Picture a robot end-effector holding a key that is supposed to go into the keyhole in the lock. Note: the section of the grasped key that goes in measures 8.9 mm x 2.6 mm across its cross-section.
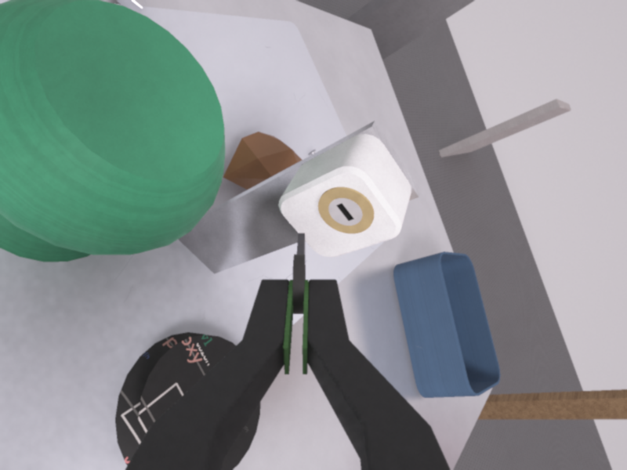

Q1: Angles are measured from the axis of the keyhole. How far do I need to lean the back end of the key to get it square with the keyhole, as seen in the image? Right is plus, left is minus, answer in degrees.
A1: -12°
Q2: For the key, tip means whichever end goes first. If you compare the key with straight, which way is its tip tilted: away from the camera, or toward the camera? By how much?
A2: Away from the camera, 21 degrees
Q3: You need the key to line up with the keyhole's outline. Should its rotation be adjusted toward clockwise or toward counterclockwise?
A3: It should be adjusted toward counterclockwise.
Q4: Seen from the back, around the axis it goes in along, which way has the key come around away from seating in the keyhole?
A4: Clockwise
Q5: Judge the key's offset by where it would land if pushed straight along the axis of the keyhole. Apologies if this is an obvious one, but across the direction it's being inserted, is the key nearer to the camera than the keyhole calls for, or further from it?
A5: further
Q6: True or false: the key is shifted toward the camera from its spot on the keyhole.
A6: False
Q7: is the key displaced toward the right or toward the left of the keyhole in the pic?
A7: toward the left
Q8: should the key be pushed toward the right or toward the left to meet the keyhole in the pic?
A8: toward the right
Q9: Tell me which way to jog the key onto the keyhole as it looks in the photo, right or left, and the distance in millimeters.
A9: Right, 11.3 millimeters
